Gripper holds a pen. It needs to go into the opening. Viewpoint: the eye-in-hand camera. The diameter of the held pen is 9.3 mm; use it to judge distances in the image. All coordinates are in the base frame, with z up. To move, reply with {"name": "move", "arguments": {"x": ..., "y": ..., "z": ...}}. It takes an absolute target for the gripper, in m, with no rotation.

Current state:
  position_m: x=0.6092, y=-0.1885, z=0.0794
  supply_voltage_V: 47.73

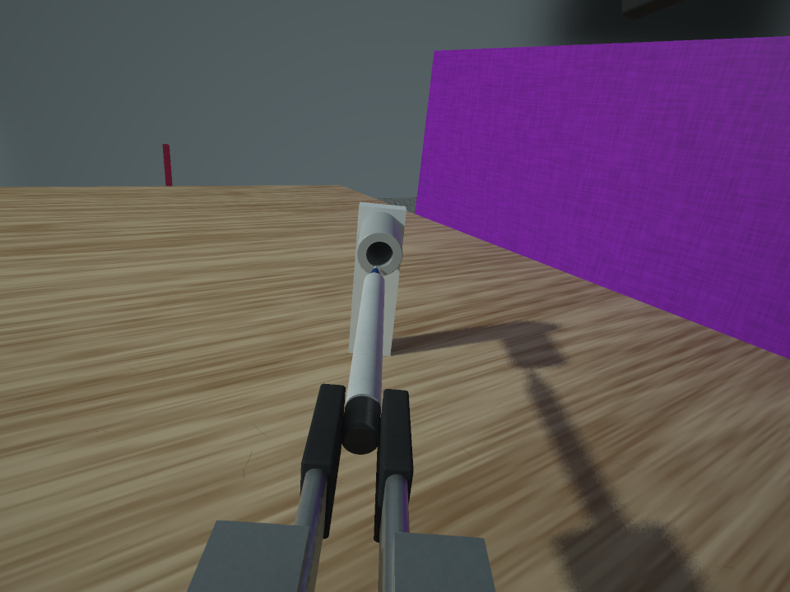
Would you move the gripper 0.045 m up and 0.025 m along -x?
{"name": "move", "arguments": {"x": 0.5842, "y": -0.1885, "z": 0.1244}}
